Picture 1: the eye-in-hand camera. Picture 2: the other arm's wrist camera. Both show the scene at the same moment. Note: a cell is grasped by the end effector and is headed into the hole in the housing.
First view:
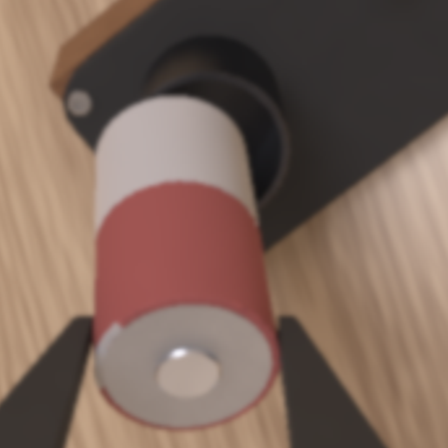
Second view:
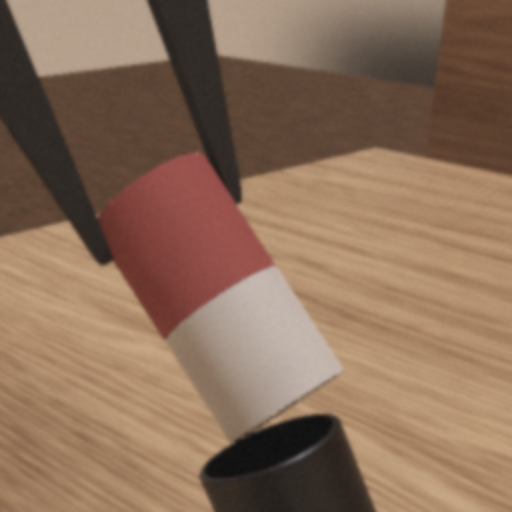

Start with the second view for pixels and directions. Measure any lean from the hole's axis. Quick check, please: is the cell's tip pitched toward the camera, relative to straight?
Yes

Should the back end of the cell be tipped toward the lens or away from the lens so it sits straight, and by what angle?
Toward the lens, 15°

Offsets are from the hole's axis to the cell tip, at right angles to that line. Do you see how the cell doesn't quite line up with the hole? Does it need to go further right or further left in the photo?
It needs to go further left.

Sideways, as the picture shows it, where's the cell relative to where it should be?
Too far right

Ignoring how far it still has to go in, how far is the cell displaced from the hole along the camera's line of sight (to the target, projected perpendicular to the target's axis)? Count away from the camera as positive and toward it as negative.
+2 mm

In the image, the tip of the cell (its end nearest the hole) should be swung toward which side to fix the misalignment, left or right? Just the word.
left

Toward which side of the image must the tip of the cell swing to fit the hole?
Left
